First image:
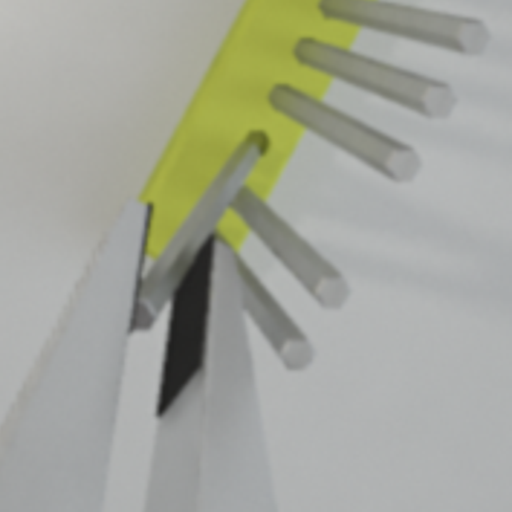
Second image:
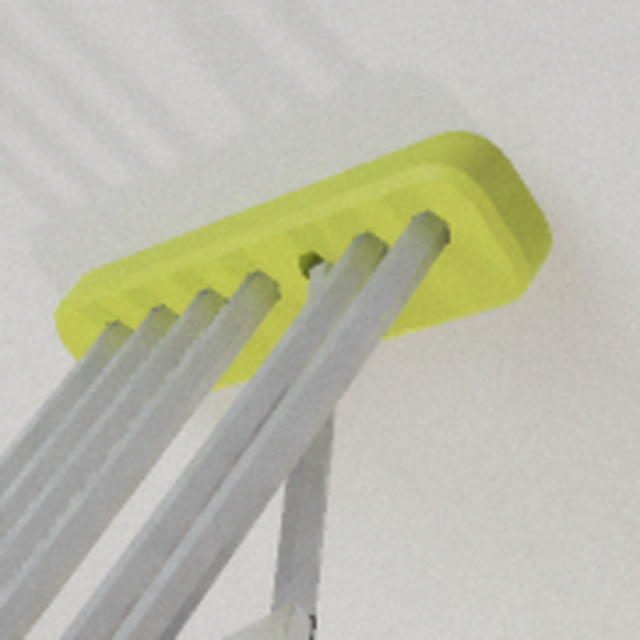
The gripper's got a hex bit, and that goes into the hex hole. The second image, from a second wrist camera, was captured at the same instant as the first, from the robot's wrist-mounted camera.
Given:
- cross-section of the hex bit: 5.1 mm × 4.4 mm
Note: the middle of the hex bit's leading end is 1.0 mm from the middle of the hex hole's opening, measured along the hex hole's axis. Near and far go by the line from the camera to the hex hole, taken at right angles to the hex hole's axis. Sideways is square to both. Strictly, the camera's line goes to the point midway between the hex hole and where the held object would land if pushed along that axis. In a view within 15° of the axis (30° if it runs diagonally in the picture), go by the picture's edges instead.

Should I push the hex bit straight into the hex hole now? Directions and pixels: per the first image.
No. Swing the hex bit's back end 21.2° to the right and 6.2° toward the top of the picture, pivoting on its tip. Shift the hex bit 1.9 mm to the right and 1.7 mm toward the top of the picture. Then guide it straight in.

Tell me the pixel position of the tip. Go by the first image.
(247, 153)

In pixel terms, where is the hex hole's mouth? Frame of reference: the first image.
(256, 143)

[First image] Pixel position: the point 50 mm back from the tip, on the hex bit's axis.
(188, 241)

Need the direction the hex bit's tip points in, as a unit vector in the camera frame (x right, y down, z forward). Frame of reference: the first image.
[0.24, -0.29, 0.93]

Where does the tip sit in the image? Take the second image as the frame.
(329, 274)

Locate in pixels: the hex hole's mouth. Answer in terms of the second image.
(316, 268)

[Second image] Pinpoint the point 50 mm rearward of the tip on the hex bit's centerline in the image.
(295, 598)

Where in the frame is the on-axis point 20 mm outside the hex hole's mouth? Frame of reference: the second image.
(240, 370)

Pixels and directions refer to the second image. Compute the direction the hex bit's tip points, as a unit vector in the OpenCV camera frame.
[0.09, -0.81, 0.58]

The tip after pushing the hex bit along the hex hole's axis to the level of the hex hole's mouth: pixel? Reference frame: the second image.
(333, 269)

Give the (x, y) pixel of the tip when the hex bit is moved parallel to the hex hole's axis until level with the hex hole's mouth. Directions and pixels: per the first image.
(246, 152)

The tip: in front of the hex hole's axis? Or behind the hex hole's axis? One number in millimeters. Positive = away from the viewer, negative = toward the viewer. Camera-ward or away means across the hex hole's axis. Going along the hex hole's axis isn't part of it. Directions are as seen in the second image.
-1.8

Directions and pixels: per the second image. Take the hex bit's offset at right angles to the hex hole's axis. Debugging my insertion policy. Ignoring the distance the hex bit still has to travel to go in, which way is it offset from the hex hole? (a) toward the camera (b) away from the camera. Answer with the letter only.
a
